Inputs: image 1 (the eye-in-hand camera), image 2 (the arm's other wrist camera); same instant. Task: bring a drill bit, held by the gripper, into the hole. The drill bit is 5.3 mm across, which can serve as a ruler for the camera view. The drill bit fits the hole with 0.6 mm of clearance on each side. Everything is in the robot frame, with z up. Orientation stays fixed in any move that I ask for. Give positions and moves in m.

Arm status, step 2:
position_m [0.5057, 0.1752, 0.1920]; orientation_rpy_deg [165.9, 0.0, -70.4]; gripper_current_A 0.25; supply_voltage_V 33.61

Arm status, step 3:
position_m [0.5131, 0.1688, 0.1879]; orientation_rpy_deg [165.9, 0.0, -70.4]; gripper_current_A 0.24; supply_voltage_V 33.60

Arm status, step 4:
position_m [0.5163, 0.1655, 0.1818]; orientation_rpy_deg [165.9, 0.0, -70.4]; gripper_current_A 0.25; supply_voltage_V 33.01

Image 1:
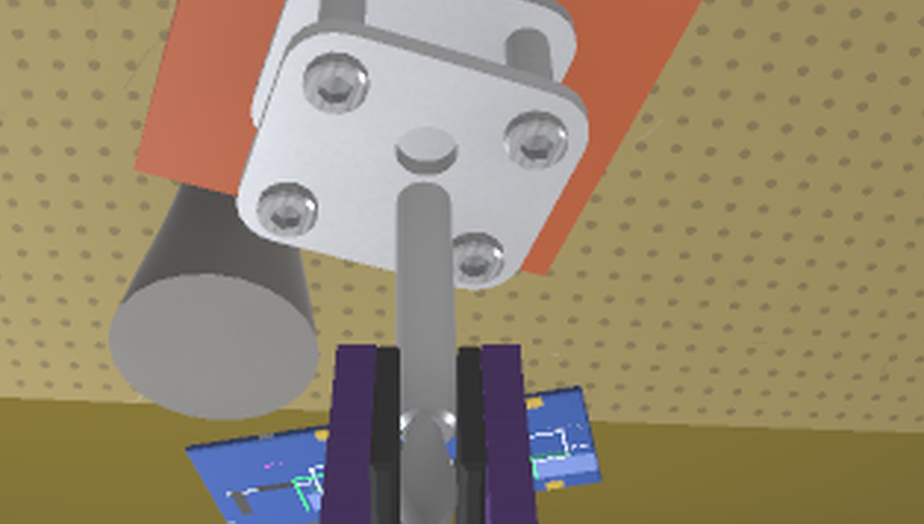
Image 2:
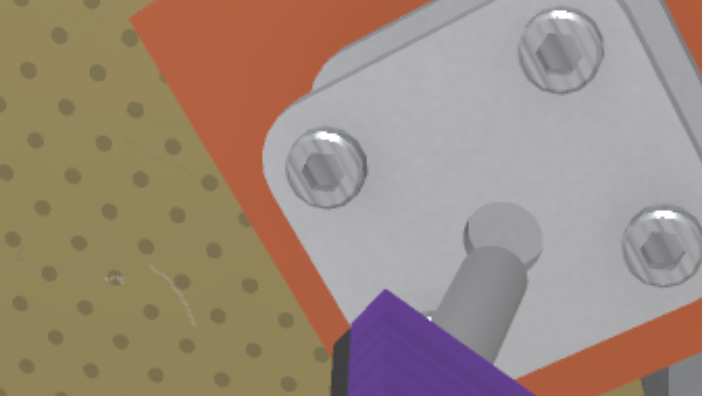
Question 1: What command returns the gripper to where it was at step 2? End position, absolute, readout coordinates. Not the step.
[0.5057, 0.1752, 0.1920]

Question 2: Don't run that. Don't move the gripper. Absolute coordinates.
[0.5163, 0.1655, 0.1818]
